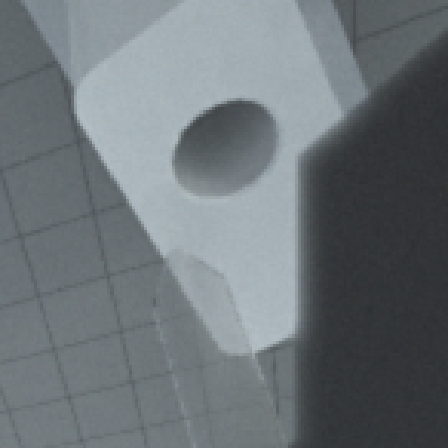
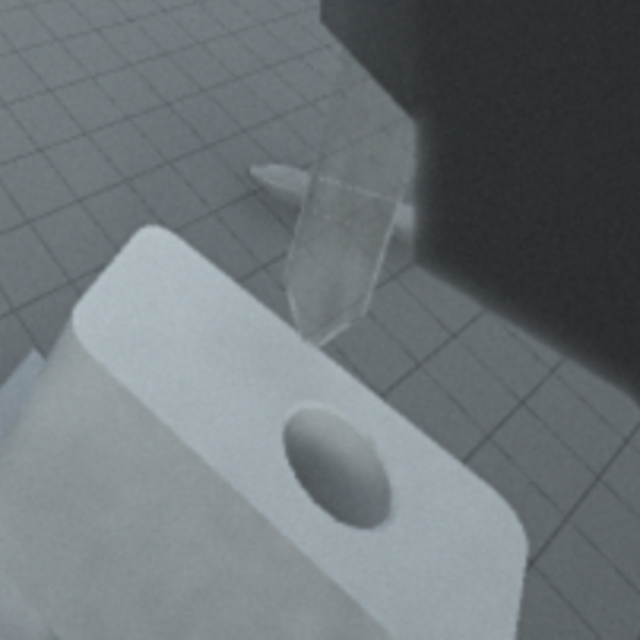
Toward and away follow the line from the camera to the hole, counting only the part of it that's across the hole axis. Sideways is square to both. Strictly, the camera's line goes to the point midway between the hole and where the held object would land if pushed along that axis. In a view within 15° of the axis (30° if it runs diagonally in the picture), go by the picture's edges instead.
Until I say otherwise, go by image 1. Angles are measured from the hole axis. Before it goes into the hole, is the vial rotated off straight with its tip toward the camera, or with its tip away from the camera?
It's rotated with its tip toward the camera.
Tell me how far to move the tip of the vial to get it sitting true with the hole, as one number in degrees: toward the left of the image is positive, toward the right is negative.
-3°
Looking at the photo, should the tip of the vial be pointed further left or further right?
It should be pointed further right.
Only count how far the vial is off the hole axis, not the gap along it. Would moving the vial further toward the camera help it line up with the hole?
Yes
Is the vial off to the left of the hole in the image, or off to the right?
It's off to the left.
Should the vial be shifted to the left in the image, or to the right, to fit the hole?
It should be shifted to the right.
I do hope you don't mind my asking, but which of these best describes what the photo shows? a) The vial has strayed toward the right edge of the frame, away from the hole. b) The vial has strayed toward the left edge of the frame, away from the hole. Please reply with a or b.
b
